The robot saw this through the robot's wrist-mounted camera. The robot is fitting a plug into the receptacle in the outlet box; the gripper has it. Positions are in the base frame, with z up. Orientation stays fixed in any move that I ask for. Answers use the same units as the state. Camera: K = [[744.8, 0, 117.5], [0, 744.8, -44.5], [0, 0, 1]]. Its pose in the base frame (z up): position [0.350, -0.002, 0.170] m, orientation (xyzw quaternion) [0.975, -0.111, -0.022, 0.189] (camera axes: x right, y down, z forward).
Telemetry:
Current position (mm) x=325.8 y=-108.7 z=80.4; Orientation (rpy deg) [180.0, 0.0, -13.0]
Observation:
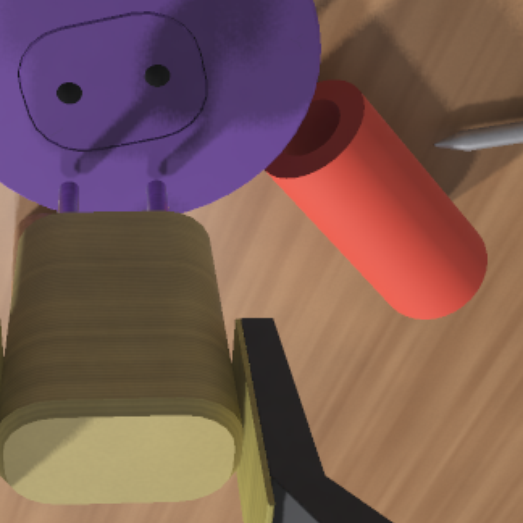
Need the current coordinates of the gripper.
x=325.8 y=-108.7 z=80.4
